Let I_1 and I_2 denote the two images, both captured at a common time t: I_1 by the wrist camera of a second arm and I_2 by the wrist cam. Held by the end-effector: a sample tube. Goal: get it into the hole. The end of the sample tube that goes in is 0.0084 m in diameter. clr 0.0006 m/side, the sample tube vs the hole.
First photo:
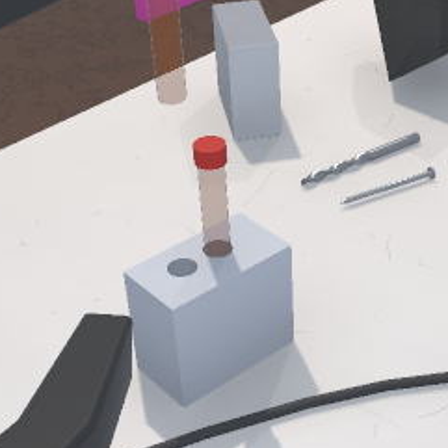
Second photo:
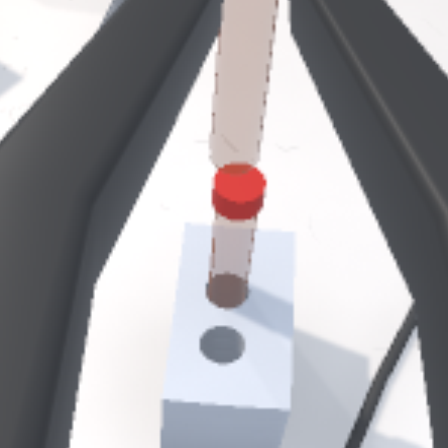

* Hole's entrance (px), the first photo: [182, 267]
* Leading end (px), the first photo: [172, 98]
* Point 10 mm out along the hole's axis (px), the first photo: [179, 241]
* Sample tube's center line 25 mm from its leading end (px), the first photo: [163, 15]
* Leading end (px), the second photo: [234, 158]
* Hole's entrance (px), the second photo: [222, 344]
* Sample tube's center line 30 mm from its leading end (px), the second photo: [247, 25]
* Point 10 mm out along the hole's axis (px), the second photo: [225, 320]
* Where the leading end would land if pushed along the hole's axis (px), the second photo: [215, 328]
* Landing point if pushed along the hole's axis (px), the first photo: [188, 259]

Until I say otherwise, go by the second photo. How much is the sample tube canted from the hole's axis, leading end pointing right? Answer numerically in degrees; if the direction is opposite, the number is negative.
0

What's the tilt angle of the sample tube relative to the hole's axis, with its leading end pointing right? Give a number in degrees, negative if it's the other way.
0

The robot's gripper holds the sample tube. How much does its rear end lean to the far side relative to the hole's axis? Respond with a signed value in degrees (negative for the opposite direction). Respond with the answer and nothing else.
0

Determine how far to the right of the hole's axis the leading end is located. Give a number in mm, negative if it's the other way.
-1.8

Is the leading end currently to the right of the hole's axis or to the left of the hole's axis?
Left

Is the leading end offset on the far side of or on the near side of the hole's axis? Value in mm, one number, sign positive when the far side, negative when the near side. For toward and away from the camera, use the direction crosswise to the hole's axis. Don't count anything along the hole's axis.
3.8

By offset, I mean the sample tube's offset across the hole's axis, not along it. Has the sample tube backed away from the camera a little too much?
Yes

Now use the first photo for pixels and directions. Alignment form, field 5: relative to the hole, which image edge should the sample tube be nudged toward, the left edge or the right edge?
Left edge
